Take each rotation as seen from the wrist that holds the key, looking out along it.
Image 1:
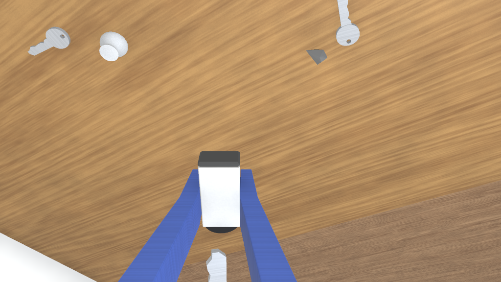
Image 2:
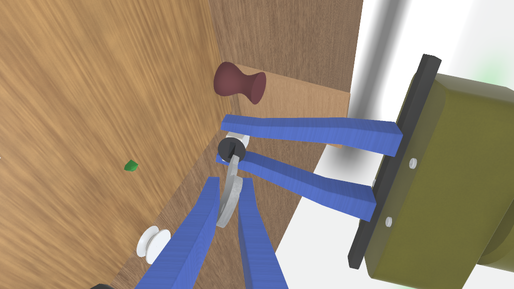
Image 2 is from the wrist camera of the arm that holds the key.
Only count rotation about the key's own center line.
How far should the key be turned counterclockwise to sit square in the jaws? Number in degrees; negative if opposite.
23
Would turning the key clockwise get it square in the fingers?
no
